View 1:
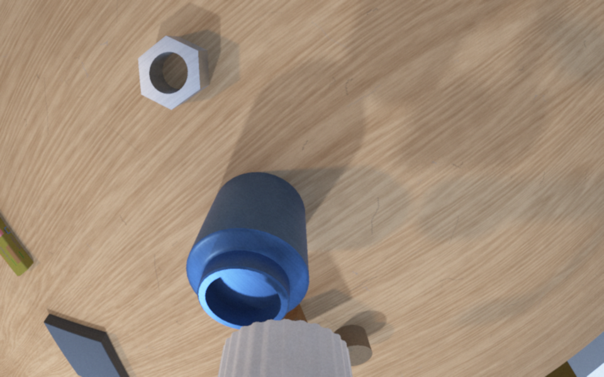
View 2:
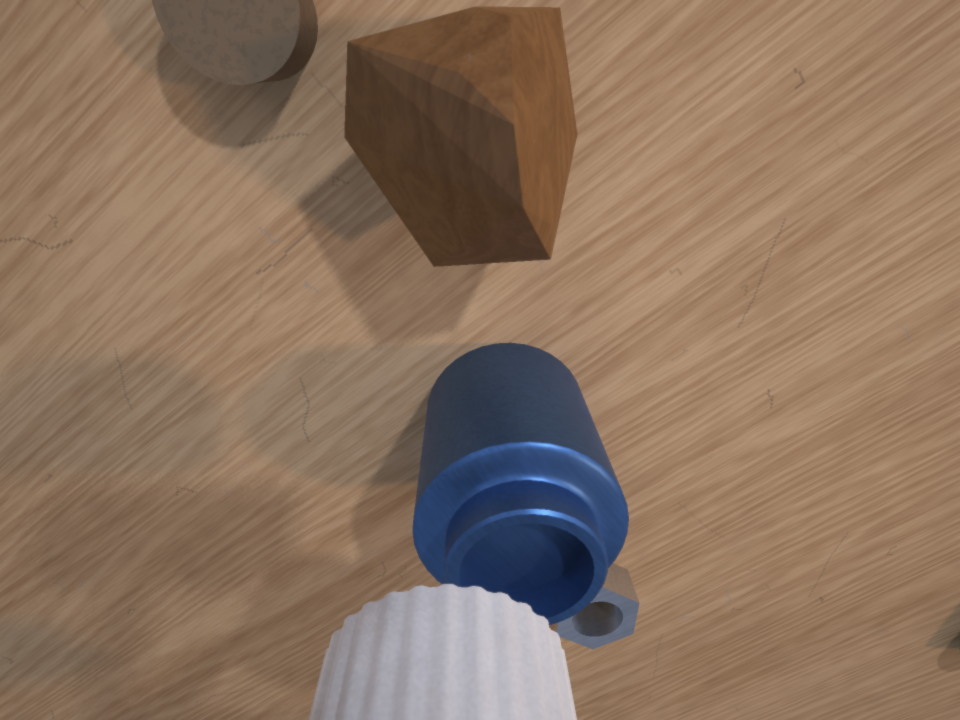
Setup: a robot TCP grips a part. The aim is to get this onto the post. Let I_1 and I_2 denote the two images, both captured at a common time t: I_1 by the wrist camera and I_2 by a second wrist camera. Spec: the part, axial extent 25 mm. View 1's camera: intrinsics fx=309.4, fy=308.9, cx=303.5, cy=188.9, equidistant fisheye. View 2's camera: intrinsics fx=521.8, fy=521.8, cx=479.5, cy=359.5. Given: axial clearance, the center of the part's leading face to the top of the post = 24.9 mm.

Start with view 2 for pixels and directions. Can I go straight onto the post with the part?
Not yet. Move the part 18.0 mm right and 4.4 mm away from the camera. Then push it straight on.
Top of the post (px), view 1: (242, 302)
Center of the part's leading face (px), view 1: (285, 357)
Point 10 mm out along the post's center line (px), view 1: (239, 320)
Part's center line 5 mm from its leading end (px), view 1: (285, 369)
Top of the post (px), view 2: (526, 575)
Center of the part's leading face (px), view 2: (446, 669)
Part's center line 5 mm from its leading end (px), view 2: (445, 695)
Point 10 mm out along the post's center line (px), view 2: (531, 612)
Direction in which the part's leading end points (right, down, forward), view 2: [-0.03, -0.43, 0.90]
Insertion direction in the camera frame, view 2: [-0.03, -0.43, 0.90]
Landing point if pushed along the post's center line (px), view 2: (449, 565)
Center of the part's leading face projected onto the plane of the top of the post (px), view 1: (286, 308)
